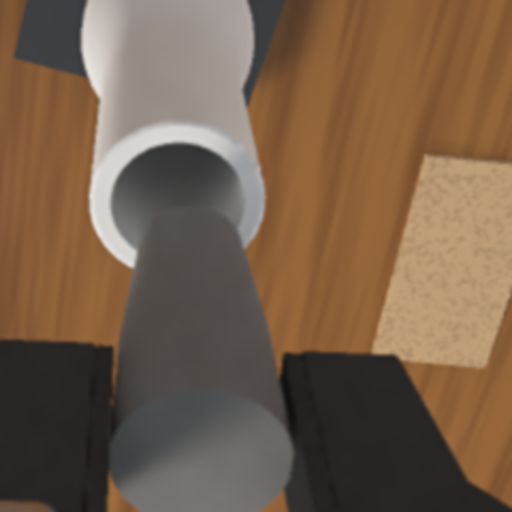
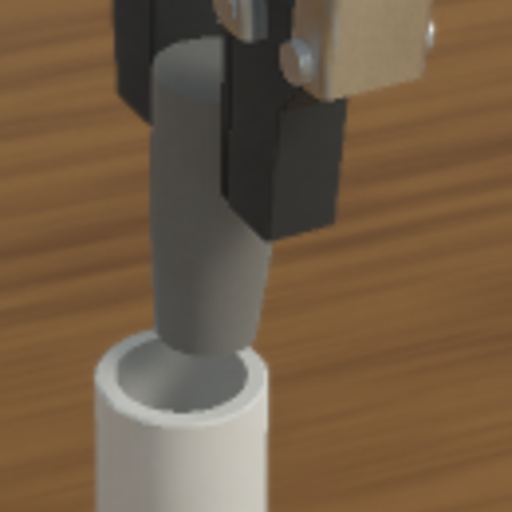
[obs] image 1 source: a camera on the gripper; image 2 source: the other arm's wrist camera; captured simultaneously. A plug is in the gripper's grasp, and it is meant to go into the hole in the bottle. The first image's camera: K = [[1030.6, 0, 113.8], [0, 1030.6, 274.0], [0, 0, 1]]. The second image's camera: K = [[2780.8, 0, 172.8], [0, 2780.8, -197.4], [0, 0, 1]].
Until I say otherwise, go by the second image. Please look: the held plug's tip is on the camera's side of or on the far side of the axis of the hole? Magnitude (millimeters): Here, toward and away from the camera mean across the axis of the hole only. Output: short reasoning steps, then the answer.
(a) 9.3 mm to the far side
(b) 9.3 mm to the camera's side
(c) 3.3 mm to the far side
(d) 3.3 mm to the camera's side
The second image: tip at (205, 328), hole at (181, 373)
The first image: tip at (190, 251), hole at (177, 204)
Let g be the gap along the axis, d the offset away from the second image's camera, and s the offset to the right in the second image
s ≈ 2.8 mm
In the second image it looks 5.3 mm out along the axis: 0.82 g + 0.57 d = 5.3
In the first image it looks 1.2 mm across the axis (right is positive): 0.83 d - 0.56 s = 1.2
Solving: g = 4.1 mm, d = 3.3 mm
Answer: c
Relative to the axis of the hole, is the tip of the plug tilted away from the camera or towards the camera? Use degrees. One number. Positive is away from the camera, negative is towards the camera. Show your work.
Tip at (205, 328)
30 mm back along its center line: (220, 108)
If it were straight, that would be at (207, 110)
The difference has a component of 2.0 px away from the camera
At about 4.23 px/mm, that's 2.0 / 4.23 = 0.5 mm
Its tail end leans asin(0.5 / 30) = 1° that way, so its tip points towards the camera
Answer: -1
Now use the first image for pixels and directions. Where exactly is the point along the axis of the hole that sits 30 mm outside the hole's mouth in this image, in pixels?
(185, 348)
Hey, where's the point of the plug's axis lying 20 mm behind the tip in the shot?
(195, 357)
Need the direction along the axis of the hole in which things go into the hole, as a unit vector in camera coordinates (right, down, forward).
[0.03, -0.51, 0.86]
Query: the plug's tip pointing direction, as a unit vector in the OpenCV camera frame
[0.04, -0.55, 0.84]
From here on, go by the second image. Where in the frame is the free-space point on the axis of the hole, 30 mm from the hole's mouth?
(183, 155)
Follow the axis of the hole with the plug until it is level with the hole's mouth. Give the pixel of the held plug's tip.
(205, 357)
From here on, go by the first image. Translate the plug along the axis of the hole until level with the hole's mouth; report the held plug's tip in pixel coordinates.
(188, 235)
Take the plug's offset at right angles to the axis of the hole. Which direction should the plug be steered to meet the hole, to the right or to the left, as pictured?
It should be steered to the left.
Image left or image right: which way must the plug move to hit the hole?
Image left
